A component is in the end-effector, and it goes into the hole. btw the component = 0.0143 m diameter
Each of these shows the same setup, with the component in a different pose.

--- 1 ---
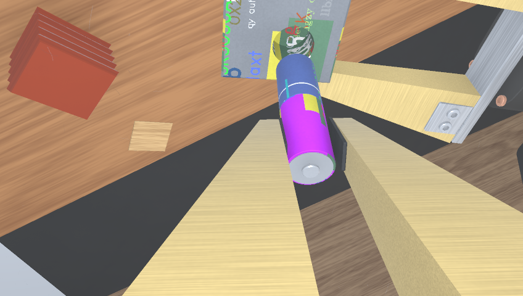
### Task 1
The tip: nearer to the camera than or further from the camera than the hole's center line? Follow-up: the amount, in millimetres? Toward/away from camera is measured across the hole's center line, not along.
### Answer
5.5 mm further
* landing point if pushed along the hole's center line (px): (292, 59)
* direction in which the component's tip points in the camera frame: [-0.02, -0.70, 0.72]

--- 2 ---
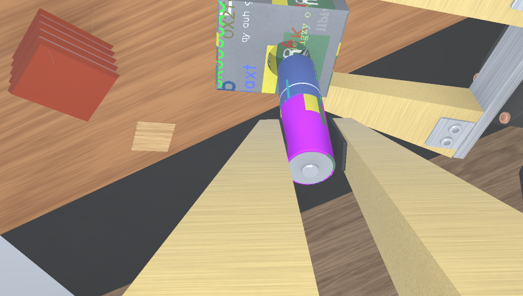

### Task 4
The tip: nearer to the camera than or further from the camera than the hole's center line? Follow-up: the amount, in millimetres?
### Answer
4.4 mm further
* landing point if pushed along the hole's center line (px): (296, 69)
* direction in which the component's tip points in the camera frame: [-0.01, -0.69, 0.72]

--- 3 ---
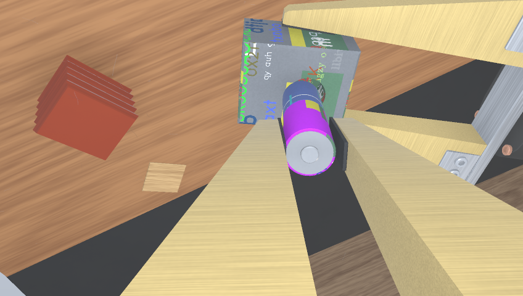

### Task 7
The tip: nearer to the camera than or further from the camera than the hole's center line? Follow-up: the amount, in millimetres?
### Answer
2.5 mm nearer
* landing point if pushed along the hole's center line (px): (299, 91)
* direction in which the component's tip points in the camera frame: [0.05, -0.41, 0.91]

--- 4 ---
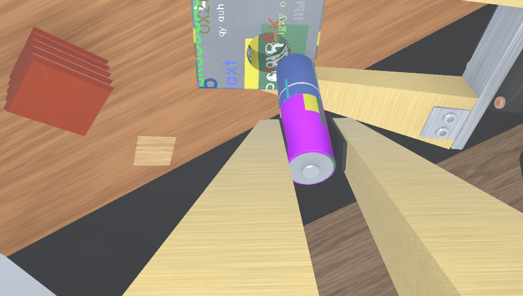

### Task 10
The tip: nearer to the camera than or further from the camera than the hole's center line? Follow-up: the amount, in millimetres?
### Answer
8.5 mm further
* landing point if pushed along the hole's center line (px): (295, 69)
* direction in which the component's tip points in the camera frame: [-0.02, -0.70, 0.72]

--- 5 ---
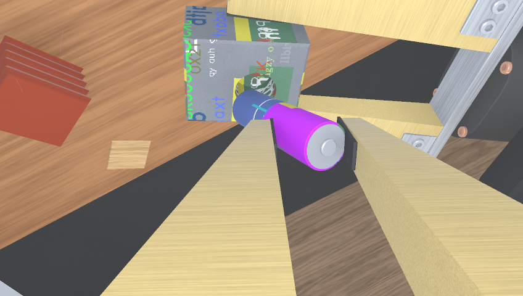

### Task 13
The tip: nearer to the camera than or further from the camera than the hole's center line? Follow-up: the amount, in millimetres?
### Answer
4.7 mm further
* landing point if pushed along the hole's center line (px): (248, 101)
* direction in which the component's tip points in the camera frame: [-0.45, -0.30, 0.84]

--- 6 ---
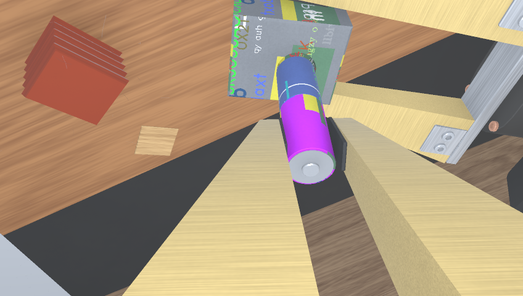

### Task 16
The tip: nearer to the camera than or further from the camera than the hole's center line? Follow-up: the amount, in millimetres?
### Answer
4.8 mm nearer
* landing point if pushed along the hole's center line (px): (293, 60)
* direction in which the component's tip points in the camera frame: [-0.02, -0.67, 0.74]

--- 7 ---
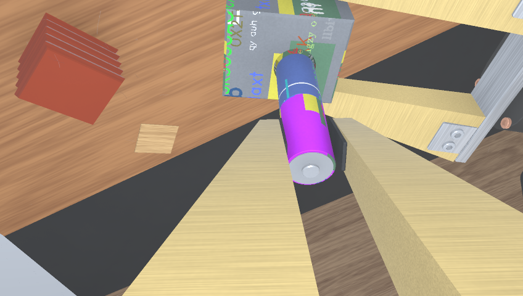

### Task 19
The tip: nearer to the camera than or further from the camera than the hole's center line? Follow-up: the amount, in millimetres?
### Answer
0.0 mm
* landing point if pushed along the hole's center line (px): (294, 67)
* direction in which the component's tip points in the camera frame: [-0.02, -0.70, 0.72]

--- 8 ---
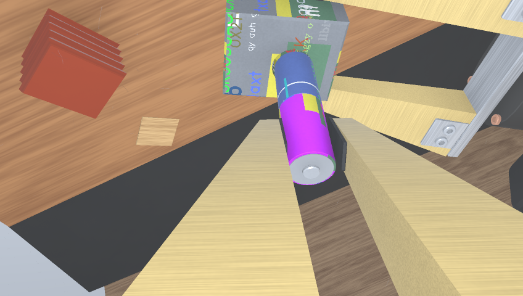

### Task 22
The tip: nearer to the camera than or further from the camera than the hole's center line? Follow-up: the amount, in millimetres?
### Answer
4.2 mm nearer
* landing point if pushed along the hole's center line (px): (292, 57)
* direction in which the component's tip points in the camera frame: [-0.04, -0.72, 0.70]
